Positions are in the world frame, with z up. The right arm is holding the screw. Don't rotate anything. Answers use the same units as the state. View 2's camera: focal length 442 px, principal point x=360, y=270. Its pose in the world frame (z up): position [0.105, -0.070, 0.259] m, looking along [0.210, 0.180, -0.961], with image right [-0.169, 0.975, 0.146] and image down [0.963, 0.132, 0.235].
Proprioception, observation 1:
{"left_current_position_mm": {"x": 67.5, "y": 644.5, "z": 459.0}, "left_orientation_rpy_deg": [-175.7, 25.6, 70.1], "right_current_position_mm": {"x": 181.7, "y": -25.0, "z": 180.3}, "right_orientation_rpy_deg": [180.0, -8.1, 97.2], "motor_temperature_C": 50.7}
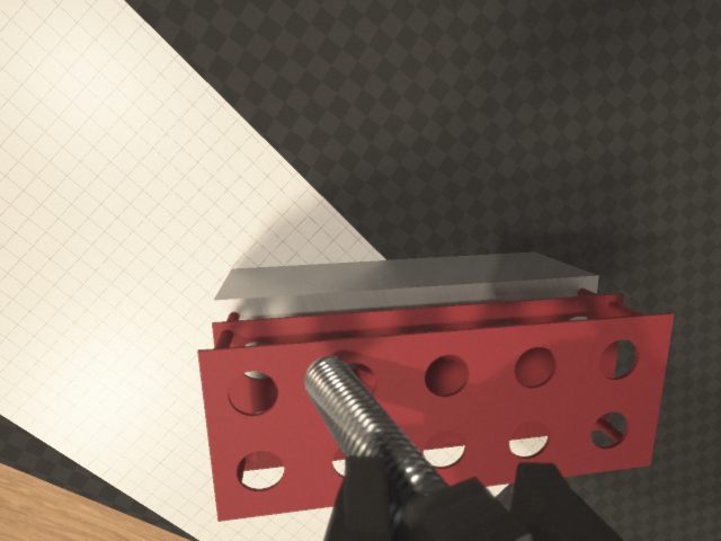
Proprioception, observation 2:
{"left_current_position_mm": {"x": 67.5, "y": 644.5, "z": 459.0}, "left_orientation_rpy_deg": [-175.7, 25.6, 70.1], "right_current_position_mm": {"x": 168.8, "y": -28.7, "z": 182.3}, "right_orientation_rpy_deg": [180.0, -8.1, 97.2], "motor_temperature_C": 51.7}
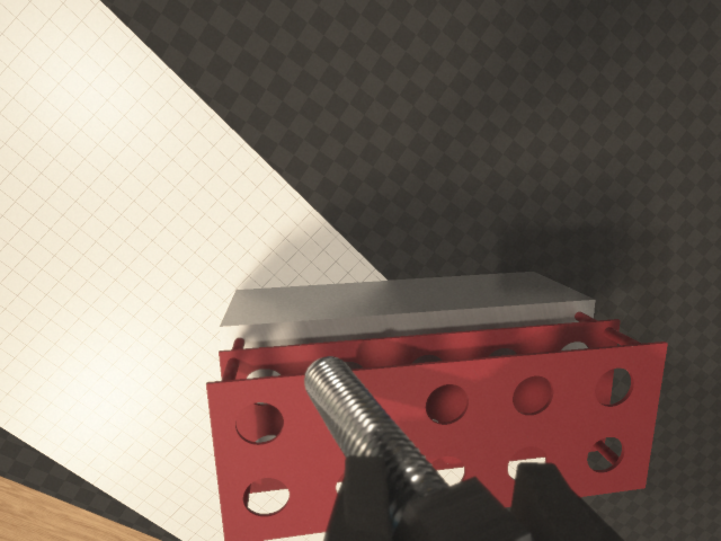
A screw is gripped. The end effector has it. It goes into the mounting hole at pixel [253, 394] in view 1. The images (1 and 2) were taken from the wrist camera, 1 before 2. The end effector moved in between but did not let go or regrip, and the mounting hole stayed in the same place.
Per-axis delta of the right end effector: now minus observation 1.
{"x": -12.9, "y": -3.7, "z": 2.0}
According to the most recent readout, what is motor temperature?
51.7 C
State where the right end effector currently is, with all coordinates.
{"x": 168.8, "y": -28.7, "z": 182.3}
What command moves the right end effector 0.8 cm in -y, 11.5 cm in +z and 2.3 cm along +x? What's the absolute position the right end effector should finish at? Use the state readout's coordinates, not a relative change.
{"x": 191.8, "y": -36.7, "z": 297.3}
